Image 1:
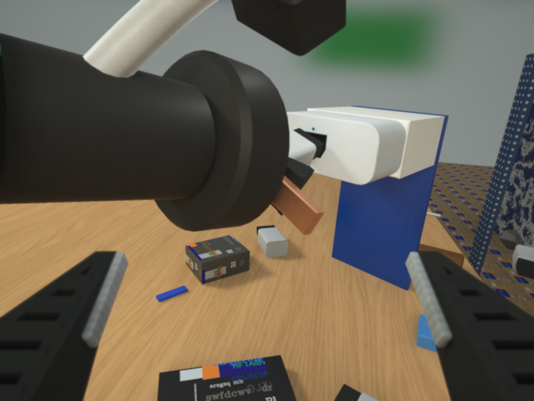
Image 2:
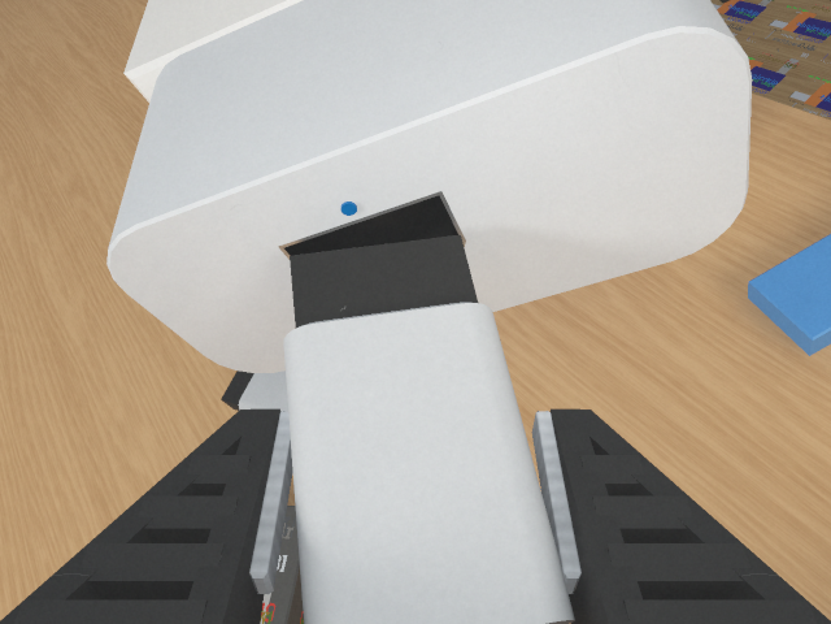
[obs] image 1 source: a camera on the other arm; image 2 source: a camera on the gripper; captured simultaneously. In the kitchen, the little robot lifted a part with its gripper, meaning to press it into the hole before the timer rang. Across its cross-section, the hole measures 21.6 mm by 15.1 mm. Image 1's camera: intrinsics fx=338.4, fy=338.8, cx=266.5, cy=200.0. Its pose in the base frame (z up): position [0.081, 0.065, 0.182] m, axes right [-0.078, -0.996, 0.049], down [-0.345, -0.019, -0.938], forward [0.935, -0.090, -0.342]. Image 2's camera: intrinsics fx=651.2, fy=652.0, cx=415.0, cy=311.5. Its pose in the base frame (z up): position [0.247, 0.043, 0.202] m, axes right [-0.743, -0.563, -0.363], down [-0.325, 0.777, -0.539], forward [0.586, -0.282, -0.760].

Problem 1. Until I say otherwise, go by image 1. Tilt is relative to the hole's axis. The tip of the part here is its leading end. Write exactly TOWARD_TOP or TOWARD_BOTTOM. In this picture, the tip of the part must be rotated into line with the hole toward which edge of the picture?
TOWARD_BOTTOM

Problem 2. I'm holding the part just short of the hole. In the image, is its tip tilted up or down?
Up

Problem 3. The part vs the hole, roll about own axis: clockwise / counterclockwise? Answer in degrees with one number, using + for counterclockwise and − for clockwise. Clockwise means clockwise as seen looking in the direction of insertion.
-22

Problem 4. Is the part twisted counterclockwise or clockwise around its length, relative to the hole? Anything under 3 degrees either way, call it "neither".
clockwise

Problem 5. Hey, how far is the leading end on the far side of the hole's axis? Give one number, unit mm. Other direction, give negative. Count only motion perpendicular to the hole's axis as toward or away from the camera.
1.0

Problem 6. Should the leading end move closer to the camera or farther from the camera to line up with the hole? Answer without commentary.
closer
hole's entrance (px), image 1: (312, 144)
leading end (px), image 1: (308, 145)
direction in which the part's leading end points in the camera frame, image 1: [0.65, -0.35, 0.67]
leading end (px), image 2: (377, 277)
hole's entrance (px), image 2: (382, 258)
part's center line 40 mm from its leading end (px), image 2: (432, 600)
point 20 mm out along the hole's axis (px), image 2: (389, 387)
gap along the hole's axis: 2.9 mm
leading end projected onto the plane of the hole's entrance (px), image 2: (377, 261)
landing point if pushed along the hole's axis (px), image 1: (310, 144)

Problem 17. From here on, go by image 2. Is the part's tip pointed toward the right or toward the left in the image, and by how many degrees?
Toward the left, 6°

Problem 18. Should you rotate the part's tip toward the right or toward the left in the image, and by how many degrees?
Toward the right, 6°
